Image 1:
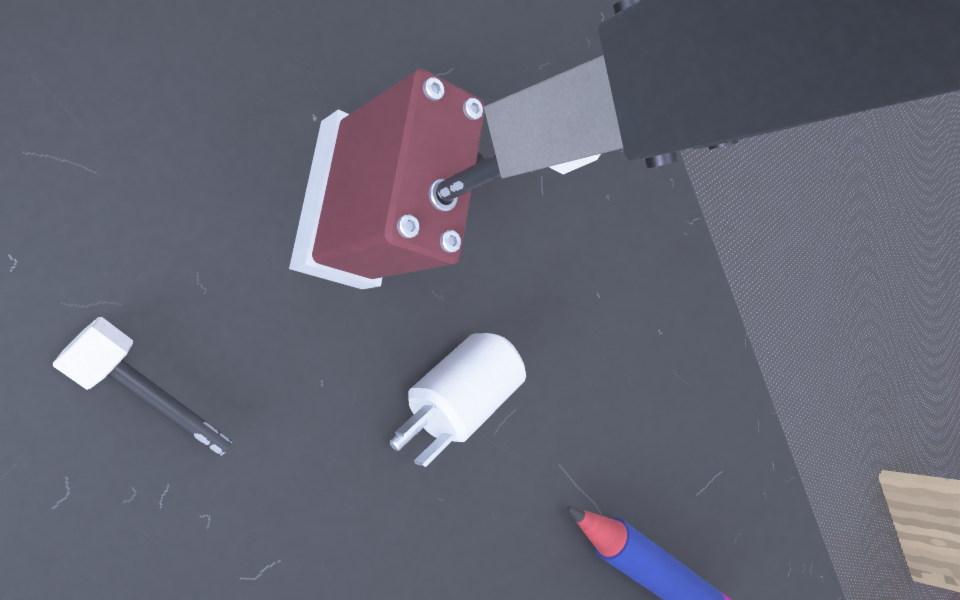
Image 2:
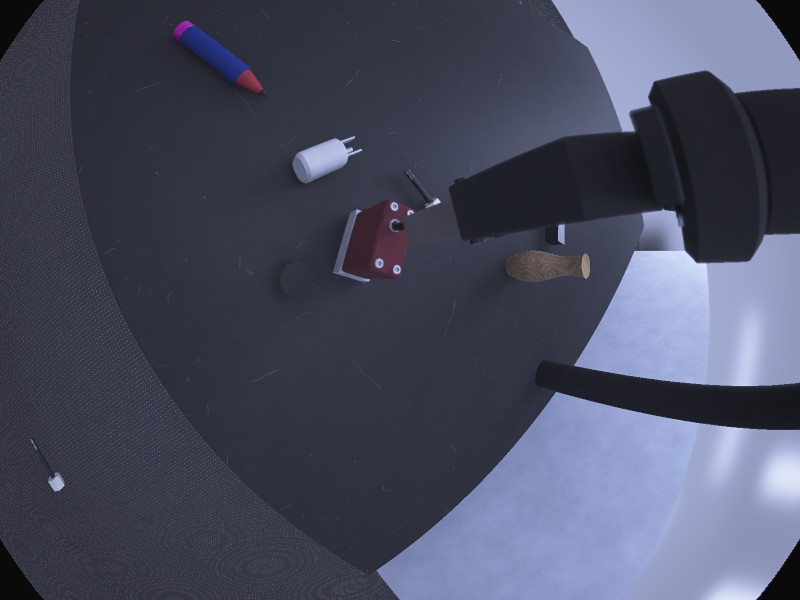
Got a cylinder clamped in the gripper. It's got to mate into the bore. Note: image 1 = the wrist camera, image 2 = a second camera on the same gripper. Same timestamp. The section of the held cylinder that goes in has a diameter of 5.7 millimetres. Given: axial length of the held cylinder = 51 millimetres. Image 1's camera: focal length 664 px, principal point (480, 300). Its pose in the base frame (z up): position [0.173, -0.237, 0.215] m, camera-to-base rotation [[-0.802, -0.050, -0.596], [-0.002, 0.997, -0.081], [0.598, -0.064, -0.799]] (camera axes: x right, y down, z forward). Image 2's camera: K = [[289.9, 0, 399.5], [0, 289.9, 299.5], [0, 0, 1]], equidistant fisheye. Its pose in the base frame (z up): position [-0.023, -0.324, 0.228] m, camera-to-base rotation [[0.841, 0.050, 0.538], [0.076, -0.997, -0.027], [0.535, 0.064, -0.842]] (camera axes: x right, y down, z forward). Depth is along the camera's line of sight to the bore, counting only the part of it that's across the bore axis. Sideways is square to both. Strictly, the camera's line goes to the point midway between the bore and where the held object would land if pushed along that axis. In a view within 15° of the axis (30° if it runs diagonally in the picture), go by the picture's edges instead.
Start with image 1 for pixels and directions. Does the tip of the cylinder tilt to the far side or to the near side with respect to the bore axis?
near side
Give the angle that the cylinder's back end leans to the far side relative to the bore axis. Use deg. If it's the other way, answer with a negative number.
6.0
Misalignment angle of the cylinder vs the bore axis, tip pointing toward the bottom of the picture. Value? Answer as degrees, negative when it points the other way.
4.7
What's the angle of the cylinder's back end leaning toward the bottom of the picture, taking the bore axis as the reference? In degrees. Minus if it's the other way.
-4.7
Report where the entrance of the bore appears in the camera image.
(445, 194)
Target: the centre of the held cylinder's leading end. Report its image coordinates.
(445, 191)
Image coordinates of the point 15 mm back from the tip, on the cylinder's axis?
(480, 173)
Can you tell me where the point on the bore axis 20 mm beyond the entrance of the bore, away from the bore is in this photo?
(489, 179)
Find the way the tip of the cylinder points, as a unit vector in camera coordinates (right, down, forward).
[-0.64, 0.18, 0.75]
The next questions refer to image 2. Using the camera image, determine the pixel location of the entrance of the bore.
(395, 225)
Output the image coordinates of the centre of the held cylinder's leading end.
(396, 226)
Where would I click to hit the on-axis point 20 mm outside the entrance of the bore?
(412, 220)
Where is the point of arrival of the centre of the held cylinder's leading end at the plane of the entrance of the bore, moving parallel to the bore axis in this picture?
(395, 226)
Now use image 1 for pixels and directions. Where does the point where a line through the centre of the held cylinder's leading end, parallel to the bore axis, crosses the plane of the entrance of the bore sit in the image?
(444, 191)
